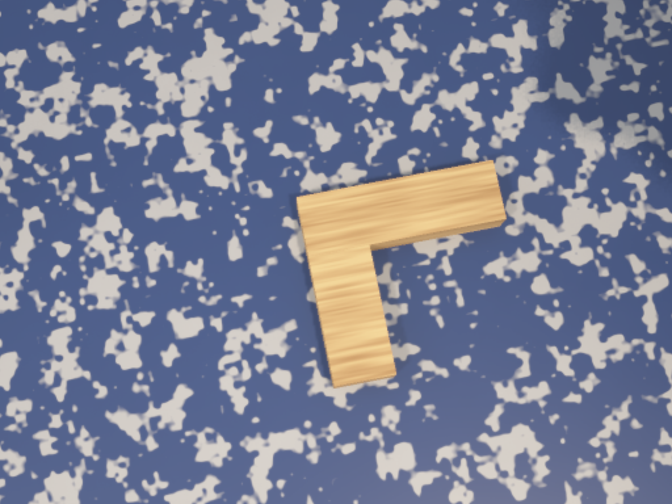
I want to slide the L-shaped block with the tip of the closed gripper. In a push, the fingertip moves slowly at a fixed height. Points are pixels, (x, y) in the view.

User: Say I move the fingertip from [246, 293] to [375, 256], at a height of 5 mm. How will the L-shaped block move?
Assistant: It slides along with almost no turn.
